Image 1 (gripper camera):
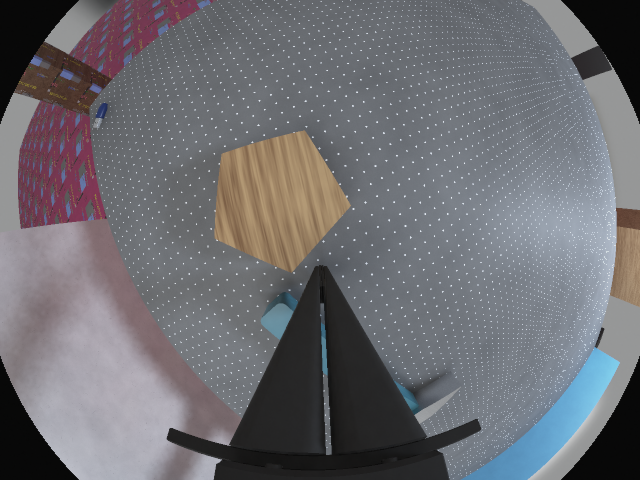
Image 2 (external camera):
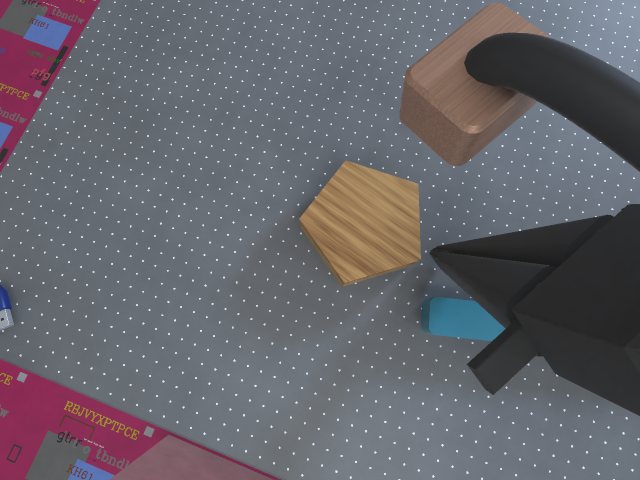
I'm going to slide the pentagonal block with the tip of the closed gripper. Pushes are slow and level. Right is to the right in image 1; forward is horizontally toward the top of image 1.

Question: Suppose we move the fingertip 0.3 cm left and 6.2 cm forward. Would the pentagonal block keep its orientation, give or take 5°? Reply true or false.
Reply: false
